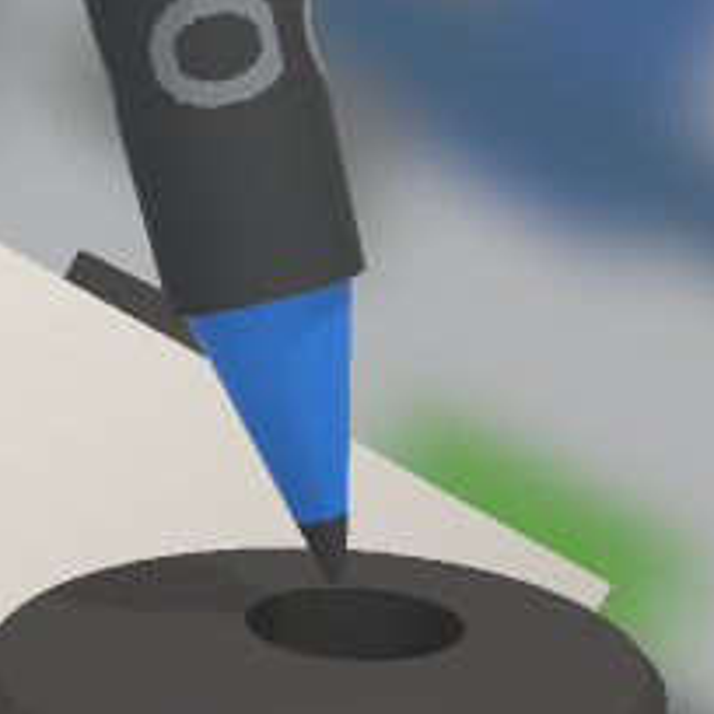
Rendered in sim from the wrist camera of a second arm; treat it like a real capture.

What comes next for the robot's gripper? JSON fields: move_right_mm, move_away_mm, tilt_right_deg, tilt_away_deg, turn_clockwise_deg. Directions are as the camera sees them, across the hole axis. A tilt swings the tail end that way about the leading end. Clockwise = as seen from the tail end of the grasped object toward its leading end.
{"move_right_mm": 1.7, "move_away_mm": 0.4, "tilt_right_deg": 15, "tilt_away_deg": 5, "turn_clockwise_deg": 0}
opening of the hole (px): (354, 620)
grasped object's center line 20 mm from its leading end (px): (282, 354)
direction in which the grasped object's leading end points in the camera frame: [0.22, 0.92, 0.32]
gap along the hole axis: 3.8 mm
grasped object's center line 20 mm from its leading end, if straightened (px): (347, 346)
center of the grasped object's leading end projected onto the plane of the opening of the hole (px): (335, 621)
